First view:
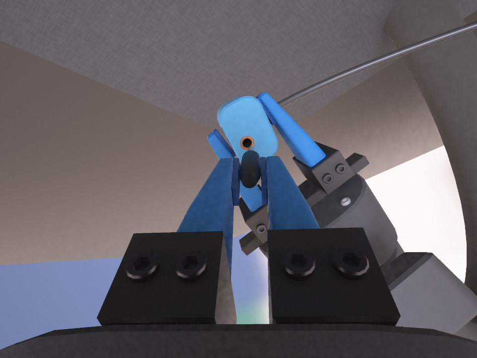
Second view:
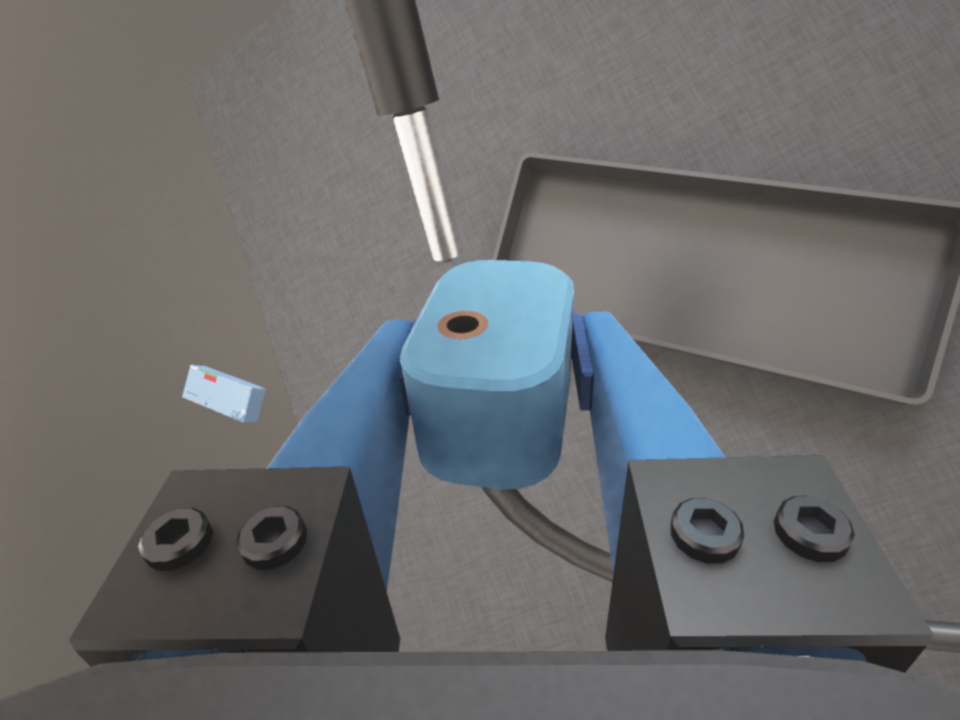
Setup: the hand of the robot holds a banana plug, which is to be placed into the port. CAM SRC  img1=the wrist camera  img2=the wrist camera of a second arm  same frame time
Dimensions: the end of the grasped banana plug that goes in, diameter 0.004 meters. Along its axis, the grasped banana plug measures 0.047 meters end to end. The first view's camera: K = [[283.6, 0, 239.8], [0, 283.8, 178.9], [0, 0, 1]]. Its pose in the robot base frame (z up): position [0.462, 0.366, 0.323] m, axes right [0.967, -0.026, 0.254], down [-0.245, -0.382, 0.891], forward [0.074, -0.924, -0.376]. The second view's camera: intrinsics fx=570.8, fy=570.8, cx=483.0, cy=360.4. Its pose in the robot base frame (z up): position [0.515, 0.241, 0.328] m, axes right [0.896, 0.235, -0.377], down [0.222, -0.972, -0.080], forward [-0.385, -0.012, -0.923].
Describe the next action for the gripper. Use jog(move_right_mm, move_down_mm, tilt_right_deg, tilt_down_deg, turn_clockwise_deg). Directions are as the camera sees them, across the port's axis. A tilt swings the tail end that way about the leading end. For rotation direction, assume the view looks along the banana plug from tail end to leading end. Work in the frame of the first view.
jog(-0.2, -1.6, 11, -1, 0)
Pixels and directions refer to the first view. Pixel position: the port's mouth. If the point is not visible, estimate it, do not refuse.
[247, 143]
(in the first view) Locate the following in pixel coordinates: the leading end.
[251, 150]
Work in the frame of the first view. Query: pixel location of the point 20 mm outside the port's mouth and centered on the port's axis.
[255, 150]
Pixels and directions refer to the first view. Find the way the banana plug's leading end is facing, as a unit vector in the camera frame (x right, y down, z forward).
[0.05, -0.29, 0.96]
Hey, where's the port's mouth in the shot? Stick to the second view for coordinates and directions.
[462, 324]
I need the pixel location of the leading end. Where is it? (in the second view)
[448, 258]
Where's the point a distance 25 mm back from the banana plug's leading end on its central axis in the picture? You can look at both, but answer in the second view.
[389, 36]
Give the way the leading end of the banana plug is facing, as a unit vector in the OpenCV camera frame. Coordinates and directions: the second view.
[0.22, 0.84, 0.49]
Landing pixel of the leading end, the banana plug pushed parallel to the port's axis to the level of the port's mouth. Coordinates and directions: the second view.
[456, 330]
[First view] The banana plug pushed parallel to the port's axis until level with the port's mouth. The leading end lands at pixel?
[247, 146]
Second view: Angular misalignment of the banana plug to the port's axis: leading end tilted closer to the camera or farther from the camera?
Closer
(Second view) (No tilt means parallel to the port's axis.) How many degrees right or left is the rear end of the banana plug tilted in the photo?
8° left.
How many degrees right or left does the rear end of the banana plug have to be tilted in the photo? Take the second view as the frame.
8° right.
